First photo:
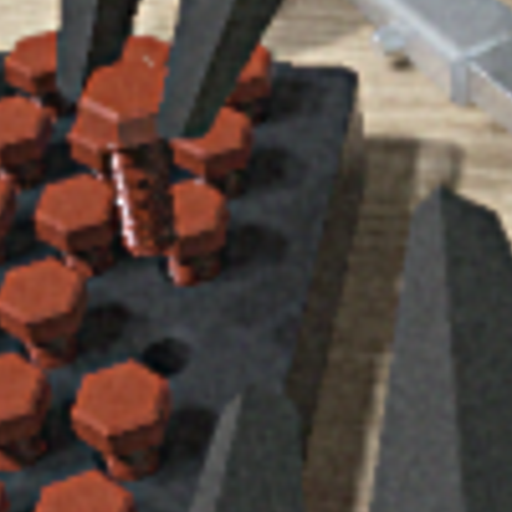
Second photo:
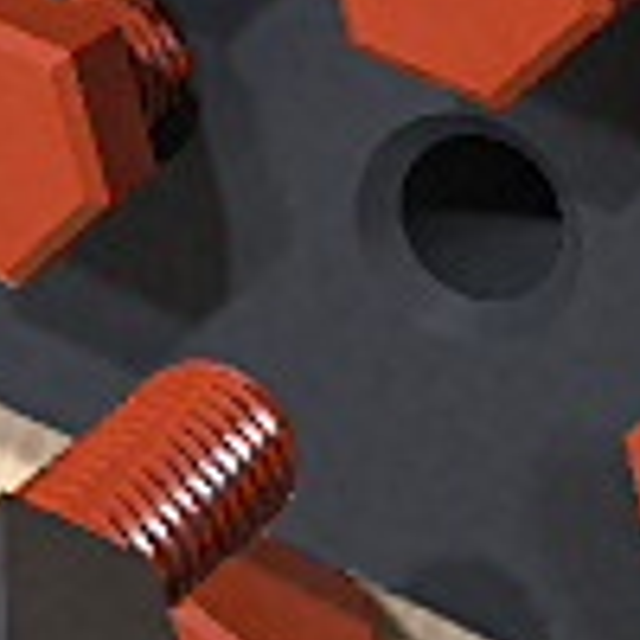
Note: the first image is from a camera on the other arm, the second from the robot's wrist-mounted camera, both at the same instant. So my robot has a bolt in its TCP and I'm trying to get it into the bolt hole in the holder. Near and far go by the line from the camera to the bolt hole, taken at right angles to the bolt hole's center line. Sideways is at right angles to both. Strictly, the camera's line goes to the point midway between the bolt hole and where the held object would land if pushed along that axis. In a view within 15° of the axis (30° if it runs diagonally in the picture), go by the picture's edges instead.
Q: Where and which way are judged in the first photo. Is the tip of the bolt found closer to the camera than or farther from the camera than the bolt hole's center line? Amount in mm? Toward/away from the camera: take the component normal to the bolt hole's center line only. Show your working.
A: The first photo: tip at (152, 239), bolt hole at (164, 351)
The second photo: tip at (218, 442), bolt hole at (467, 229)
Let g be the gap along the axis, d the offset away from the first photo's camera, and s the offset to the right in the first photo
s ≈ 1.2 mm
In the first photo it looks 16.3 mm out along the axis: 0.7 g + 0.71 d = 16.3
In the second photo it looks 13.8 mm out along the axis: 0.52 g - 0.67 d + 0.53 s = 13.8
Solving: g = 24.2 mm, d = -0.9 mm
=> 0.9 mm closer
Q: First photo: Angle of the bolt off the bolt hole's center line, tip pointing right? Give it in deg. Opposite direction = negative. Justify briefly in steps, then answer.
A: Tip at (152, 239)
20 mm back along its center line: (136, 135)
If it were straight, that would be at (133, 135)
The difference has a component of 3.6 px right
At about 7.15 px/mm, that's 3.6 / 7.15 = 0.5 mm
Its rear end leans asin(0.5 / 20) = 1° that way, so its tip points left
=> -1
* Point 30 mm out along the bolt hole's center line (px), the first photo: (138, 208)
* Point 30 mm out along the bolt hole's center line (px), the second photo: (171, 469)
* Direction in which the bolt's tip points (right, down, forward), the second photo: [0.51, -0.31, 0.80]
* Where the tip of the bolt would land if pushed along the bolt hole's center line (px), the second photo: (451, 251)
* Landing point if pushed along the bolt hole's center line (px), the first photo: (172, 353)
